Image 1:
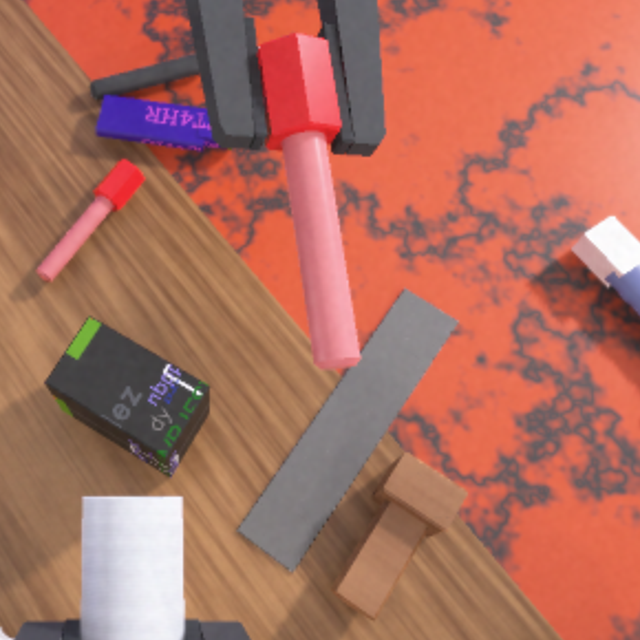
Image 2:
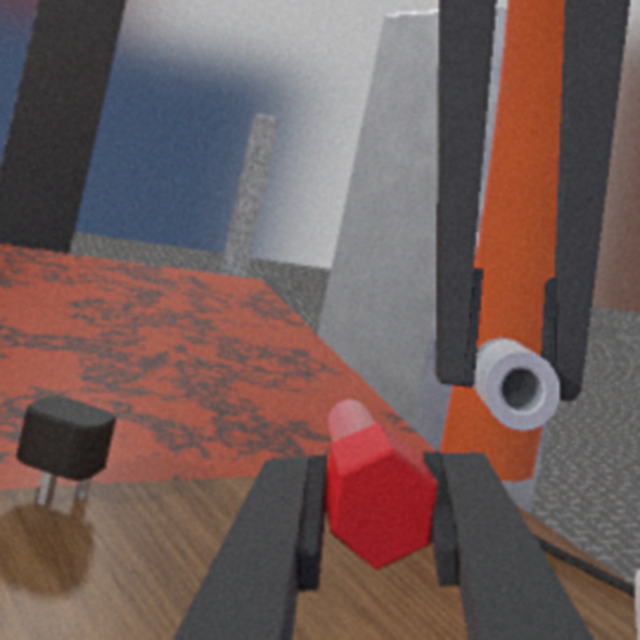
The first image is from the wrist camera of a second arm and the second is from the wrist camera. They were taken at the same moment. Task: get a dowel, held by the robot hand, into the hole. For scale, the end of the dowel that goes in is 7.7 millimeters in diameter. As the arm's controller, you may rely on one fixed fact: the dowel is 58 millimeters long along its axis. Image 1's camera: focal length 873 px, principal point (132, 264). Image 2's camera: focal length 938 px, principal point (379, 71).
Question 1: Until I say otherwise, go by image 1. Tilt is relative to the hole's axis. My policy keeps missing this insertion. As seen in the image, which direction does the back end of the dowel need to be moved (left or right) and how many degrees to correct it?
Right, 5 degrees
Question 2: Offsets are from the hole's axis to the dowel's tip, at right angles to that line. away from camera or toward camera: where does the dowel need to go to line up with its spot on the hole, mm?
toward camera, 11.0 mm
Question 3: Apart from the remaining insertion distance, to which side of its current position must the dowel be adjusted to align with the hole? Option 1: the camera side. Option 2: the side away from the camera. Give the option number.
1
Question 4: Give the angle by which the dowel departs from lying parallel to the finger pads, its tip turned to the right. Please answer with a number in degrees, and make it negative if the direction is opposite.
5
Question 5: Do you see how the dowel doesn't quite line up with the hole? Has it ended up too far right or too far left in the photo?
It's ended up too far right.
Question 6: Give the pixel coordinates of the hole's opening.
(132, 497)
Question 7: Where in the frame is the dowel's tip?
(338, 367)
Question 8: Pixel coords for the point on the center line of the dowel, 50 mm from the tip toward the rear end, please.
(295, 91)
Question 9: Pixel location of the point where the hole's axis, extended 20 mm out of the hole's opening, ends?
(132, 366)
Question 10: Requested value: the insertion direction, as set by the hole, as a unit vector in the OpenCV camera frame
[0.00, 0.97, -0.25]
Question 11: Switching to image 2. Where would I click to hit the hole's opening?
(522, 390)
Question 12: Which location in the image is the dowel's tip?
(349, 421)
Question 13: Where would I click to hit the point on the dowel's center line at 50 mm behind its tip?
(377, 491)
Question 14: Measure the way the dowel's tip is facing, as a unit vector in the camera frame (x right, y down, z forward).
[-0.11, 0.18, 0.98]
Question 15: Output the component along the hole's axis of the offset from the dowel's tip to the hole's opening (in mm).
20.8 mm
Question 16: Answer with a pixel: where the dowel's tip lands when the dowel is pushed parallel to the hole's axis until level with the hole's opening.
(351, 403)
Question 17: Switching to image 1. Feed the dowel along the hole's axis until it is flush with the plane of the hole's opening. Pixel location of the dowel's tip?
(345, 496)
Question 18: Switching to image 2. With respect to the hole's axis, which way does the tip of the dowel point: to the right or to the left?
left
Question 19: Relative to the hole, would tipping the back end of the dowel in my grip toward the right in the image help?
No
